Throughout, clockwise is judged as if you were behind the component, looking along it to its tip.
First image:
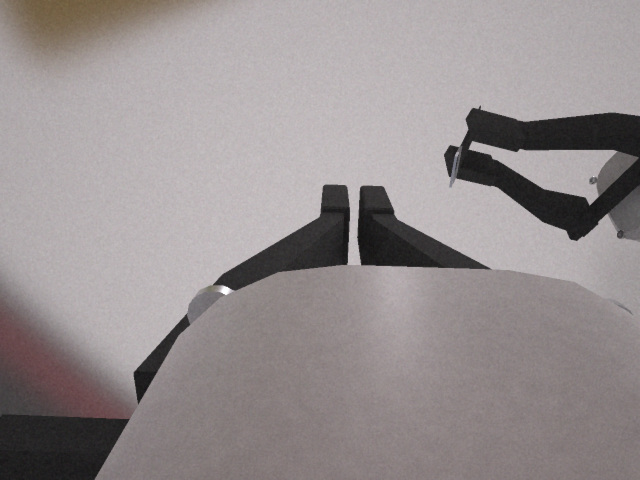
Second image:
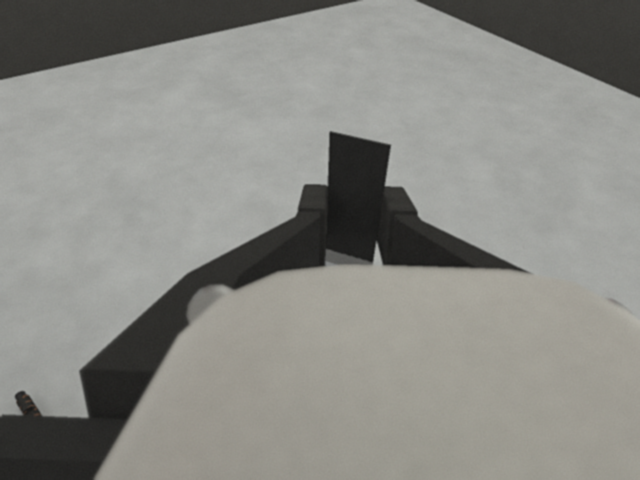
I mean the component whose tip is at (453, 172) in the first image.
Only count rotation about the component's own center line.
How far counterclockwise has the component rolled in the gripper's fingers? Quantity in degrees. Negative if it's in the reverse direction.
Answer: -19

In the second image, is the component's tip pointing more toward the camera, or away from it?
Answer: away

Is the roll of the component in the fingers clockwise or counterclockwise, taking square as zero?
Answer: clockwise
